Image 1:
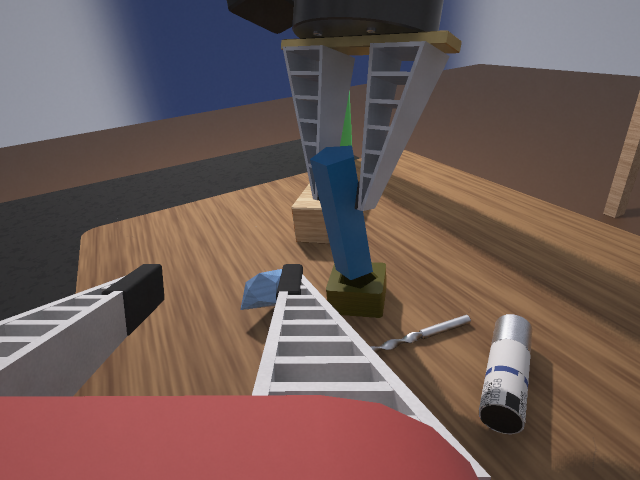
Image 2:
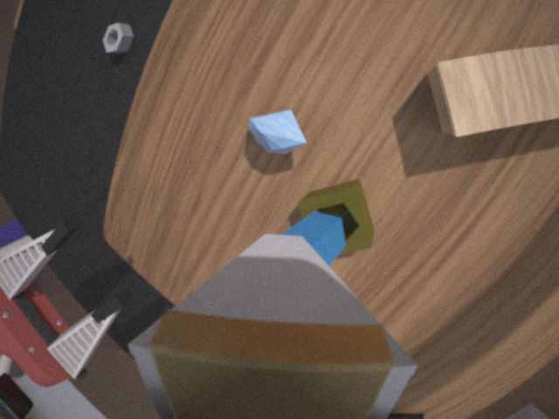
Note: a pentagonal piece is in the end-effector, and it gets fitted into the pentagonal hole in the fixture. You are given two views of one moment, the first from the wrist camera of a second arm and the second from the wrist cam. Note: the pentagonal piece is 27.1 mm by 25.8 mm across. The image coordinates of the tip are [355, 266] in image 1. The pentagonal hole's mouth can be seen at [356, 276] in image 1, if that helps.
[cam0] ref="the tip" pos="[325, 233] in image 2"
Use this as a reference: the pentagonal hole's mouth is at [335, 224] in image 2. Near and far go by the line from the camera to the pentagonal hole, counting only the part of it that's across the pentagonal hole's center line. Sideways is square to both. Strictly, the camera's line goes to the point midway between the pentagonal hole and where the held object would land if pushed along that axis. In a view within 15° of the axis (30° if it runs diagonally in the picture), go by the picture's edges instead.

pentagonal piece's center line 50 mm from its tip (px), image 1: [343, 207]
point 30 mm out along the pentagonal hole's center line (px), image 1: [355, 241]
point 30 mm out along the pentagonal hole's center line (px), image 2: [324, 245]
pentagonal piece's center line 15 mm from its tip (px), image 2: [315, 242]
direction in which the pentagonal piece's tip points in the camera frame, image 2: [0.48, -0.26, 0.84]
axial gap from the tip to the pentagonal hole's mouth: 11.2 mm
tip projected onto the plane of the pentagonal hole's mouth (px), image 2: [329, 226]
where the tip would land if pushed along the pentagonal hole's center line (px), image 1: [356, 279]

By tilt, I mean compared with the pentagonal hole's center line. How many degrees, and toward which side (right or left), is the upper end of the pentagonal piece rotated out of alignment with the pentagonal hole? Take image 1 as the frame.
6.1° to the left

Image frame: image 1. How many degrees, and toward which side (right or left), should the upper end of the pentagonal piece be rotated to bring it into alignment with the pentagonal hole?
6.1° to the right

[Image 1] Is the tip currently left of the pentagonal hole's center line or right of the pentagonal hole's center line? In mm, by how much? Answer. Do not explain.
left, 0.7 mm

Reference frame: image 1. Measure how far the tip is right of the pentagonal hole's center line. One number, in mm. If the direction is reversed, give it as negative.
-0.7

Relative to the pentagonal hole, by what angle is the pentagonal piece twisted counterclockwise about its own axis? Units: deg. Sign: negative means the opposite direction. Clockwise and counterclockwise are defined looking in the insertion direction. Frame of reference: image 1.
-24.1

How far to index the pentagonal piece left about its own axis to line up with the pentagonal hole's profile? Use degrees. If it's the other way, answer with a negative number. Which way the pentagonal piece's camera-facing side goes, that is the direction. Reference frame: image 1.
-24.1

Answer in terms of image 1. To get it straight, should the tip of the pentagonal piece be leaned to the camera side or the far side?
Lean it 5.7° to the camera side.

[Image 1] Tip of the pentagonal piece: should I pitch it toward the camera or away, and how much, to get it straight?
Toward, 5.7°

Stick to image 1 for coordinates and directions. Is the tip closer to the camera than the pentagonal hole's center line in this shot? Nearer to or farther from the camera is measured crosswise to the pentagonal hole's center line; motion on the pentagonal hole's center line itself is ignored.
yes

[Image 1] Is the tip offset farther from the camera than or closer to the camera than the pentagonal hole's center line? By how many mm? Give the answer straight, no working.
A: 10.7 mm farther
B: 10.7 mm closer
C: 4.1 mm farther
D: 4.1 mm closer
D

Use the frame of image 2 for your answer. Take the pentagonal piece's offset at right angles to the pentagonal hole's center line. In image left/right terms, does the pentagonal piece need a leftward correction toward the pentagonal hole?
No

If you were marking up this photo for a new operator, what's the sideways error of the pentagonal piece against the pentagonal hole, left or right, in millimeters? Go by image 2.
Left, 3.0 mm
